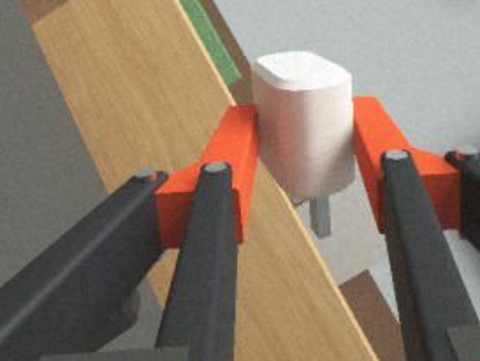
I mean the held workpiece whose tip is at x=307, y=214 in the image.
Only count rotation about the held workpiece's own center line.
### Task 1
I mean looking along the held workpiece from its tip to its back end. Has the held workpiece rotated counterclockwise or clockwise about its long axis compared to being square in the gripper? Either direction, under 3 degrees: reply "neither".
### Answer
clockwise
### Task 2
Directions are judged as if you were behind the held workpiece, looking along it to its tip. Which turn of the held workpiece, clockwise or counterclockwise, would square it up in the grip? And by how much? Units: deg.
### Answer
clockwise, 20 degrees
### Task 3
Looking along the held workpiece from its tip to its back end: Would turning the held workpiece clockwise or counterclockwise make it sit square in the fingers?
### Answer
counterclockwise
